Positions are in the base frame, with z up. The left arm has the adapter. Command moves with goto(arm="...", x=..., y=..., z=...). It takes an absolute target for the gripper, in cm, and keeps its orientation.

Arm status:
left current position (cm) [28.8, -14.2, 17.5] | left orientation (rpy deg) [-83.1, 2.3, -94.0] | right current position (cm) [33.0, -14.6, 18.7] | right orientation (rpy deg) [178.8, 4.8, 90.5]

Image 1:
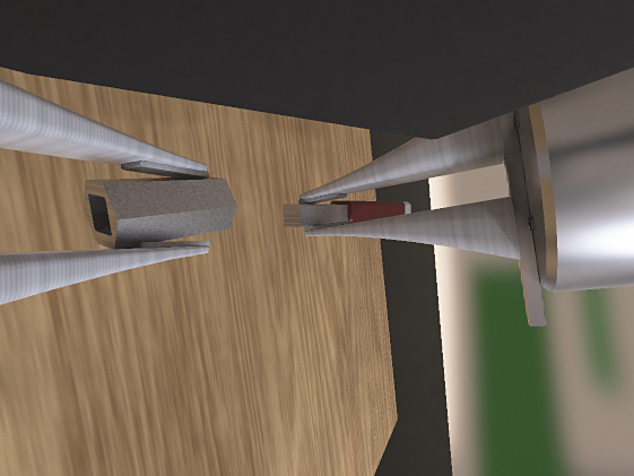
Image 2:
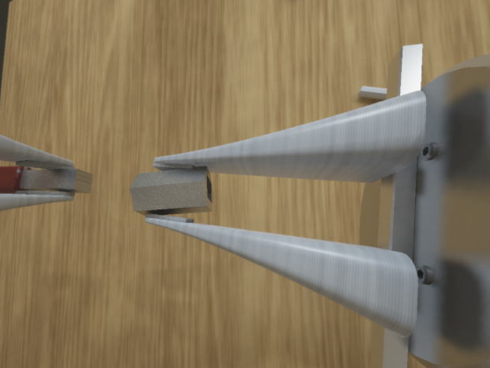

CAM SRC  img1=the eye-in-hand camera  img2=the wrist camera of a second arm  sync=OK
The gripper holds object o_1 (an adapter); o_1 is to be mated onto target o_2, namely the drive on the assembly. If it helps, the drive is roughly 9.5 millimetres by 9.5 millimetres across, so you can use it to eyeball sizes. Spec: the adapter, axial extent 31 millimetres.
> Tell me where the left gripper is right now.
[28.8, -14.2, 17.5]
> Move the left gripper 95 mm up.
goto(arm="left", x=28.8, y=-14.2, z=27.0)
